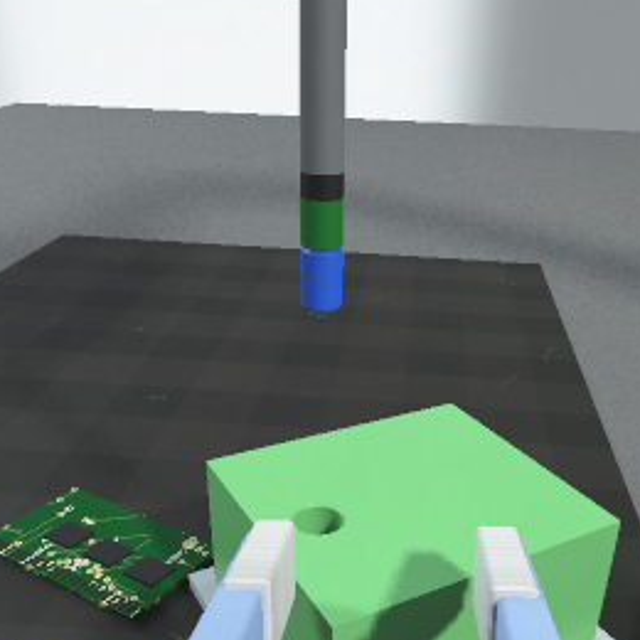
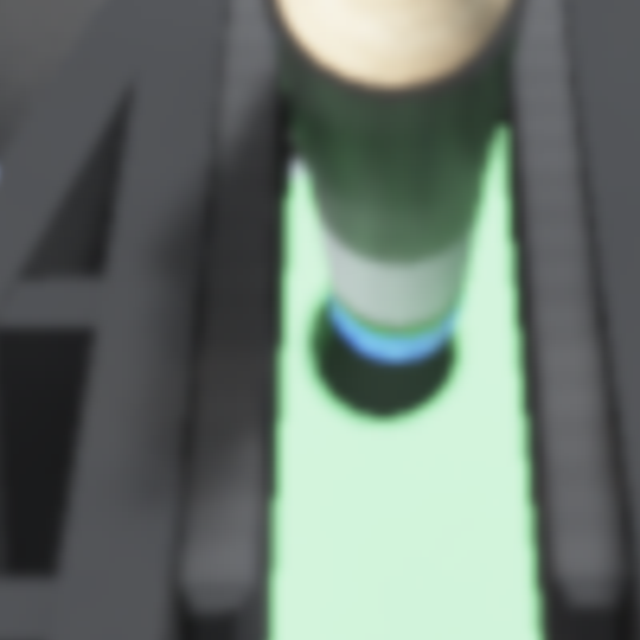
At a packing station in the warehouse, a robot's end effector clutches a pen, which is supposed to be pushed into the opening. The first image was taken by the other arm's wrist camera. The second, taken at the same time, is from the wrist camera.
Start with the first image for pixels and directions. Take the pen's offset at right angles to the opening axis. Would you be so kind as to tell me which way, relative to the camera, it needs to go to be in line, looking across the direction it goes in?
Toward the camera
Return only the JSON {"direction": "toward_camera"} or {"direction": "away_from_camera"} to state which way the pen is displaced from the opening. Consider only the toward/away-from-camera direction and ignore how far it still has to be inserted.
{"direction": "away_from_camera"}
